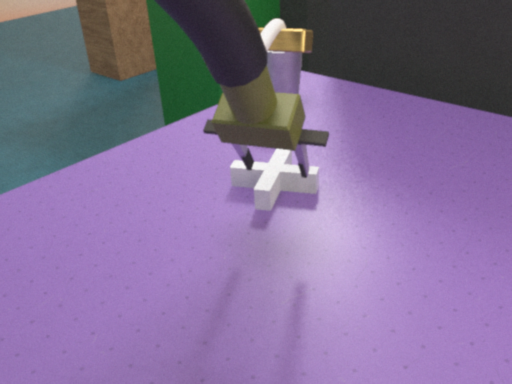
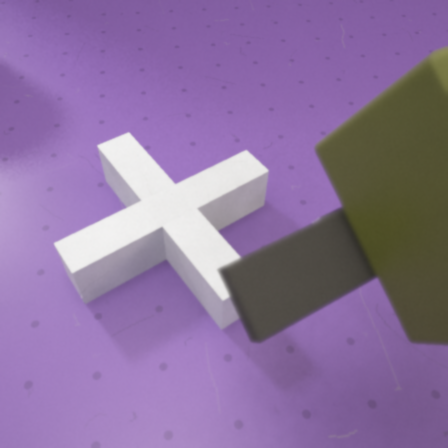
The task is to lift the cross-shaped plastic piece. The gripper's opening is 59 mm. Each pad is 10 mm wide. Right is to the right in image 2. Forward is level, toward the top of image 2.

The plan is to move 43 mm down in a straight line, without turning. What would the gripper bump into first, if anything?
Nothing
